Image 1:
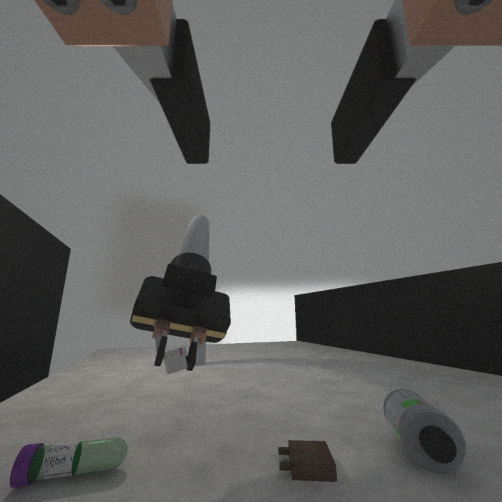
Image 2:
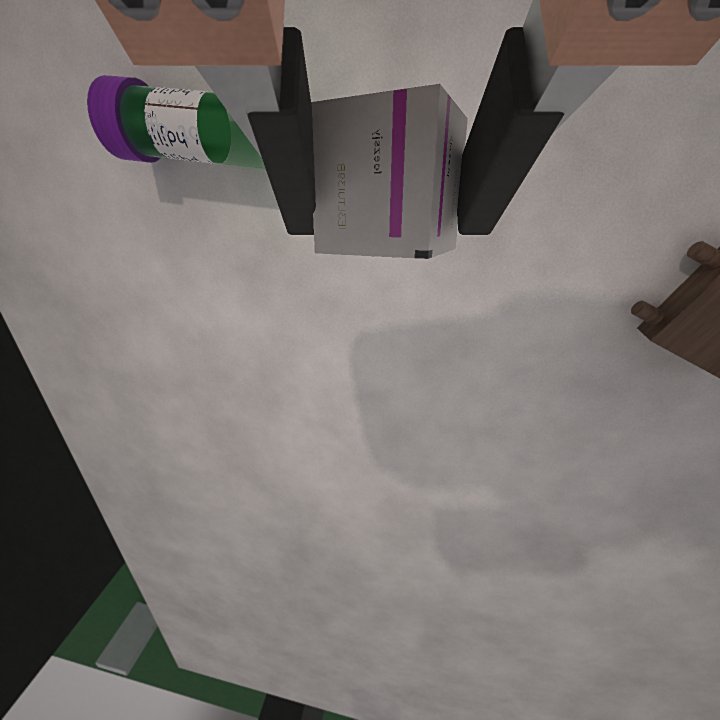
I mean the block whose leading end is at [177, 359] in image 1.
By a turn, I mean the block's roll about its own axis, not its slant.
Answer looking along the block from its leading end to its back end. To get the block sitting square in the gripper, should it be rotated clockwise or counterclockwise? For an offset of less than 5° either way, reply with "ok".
Clockwise
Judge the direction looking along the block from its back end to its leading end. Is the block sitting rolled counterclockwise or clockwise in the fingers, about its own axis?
Clockwise
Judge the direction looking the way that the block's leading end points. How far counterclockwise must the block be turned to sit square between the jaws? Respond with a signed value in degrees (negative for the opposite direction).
+25
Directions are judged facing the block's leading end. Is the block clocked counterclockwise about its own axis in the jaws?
Yes
